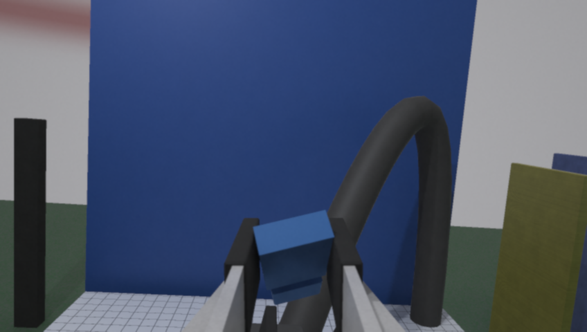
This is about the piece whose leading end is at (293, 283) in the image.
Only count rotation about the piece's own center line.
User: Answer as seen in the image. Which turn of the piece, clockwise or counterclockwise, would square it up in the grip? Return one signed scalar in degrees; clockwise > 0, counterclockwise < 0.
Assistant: +14
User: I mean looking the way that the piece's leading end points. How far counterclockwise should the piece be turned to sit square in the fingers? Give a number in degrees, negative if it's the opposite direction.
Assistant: -14
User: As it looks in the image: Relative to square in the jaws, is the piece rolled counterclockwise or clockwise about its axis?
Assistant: Counterclockwise
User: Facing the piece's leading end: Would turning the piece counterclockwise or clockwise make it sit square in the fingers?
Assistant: Counterclockwise
